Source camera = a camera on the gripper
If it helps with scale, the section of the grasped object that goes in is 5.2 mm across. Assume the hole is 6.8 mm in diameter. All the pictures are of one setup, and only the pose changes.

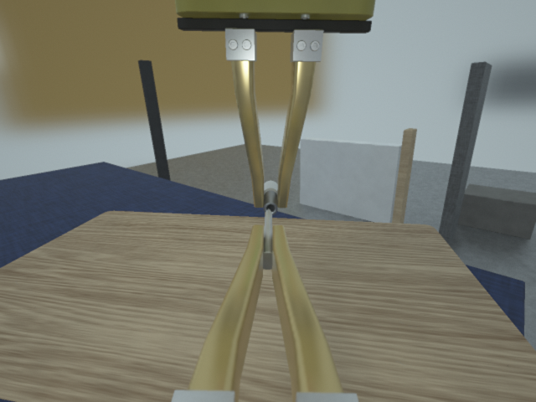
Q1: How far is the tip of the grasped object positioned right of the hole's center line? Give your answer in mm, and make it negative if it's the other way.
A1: -1.6

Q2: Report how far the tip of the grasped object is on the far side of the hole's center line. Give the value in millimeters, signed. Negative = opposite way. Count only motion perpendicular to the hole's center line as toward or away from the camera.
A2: 0.0

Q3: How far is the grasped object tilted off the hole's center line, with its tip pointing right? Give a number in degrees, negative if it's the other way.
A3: 0.0
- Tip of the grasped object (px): (268, 208)
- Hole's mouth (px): (270, 208)

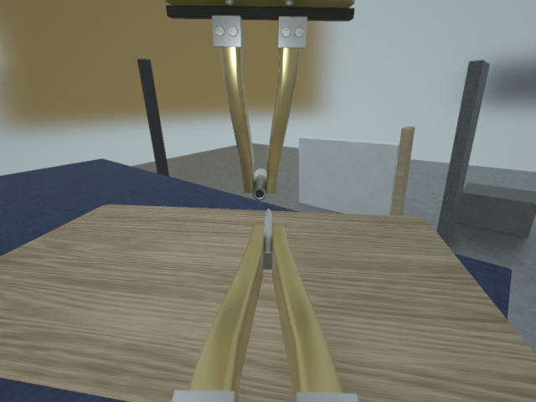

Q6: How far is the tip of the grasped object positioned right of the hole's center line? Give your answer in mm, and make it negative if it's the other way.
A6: 7.6

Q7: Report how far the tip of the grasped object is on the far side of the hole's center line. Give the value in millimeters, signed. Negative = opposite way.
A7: 7.6

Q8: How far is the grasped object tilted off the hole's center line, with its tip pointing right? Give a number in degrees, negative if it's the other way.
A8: 0.0
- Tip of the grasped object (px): (268, 208)
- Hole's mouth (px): (259, 194)

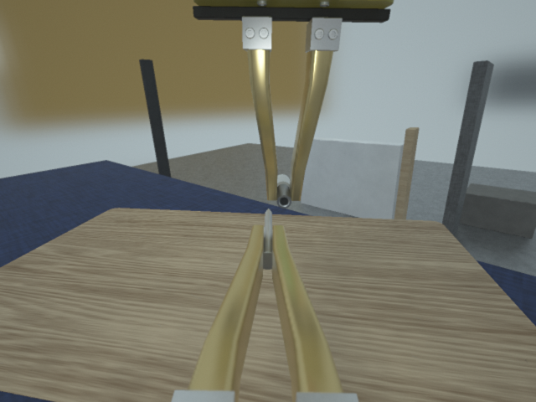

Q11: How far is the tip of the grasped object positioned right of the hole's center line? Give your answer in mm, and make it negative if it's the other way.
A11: -12.0

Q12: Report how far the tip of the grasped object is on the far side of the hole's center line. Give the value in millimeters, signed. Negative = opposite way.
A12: 5.3

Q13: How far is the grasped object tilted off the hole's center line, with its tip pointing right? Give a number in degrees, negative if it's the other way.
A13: 0.0
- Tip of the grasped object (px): (268, 208)
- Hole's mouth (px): (284, 201)

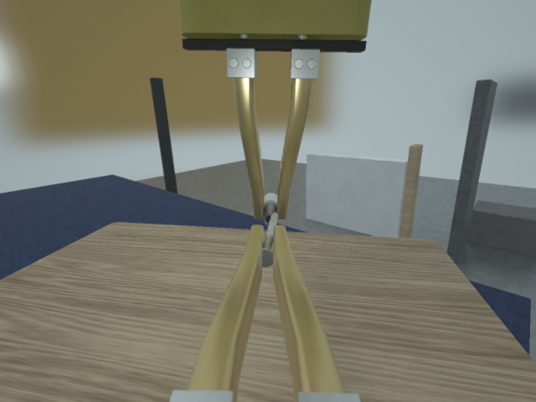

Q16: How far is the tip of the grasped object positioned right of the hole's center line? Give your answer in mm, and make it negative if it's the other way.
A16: 4.3

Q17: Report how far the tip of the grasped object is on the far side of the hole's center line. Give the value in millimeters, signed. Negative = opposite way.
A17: -7.0

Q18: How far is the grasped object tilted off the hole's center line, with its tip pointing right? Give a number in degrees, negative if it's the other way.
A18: 5.0
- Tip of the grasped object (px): (275, 212)
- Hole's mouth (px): (269, 220)
